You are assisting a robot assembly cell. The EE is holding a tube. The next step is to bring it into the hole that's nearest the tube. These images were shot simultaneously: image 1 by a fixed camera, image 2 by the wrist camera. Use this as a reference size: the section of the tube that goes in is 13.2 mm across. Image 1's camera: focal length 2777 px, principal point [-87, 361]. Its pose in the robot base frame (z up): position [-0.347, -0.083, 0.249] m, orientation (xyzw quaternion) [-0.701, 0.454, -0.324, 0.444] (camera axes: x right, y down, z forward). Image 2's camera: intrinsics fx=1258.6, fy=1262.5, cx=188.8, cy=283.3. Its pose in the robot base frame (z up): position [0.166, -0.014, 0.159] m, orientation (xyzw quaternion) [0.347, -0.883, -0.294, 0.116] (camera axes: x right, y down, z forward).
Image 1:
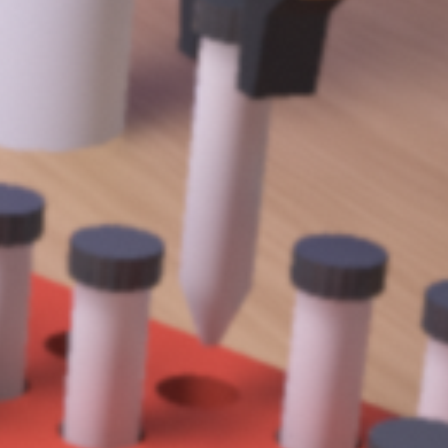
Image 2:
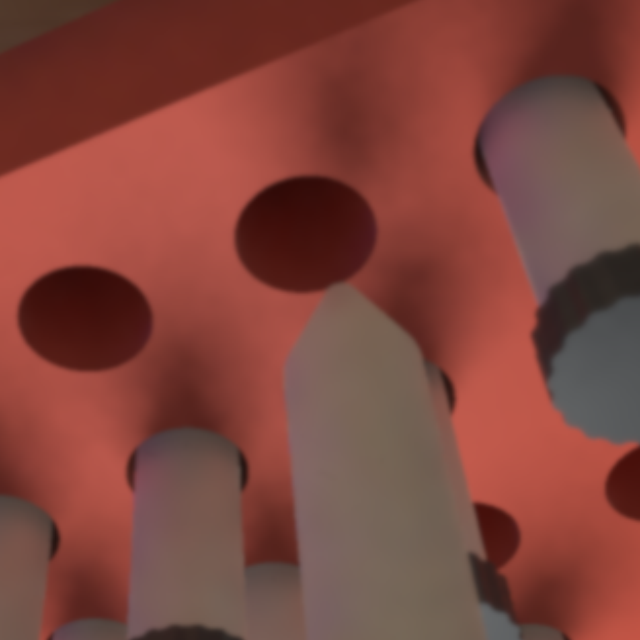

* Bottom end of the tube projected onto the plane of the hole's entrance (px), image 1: [204, 397]
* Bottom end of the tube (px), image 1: [209, 343]
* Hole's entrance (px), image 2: [305, 236]
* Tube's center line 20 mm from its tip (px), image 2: [362, 432]
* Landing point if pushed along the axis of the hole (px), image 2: [331, 236]
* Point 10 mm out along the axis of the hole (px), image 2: [312, 292]
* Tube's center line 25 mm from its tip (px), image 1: [222, 212]
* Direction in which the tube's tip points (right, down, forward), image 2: [0.00, -0.60, 0.80]
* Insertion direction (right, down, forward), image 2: [0.00, -0.60, 0.80]
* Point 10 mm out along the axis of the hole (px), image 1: [202, 341]
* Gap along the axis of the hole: 10.7 mm
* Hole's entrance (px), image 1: [197, 391]
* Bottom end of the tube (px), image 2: [340, 296]
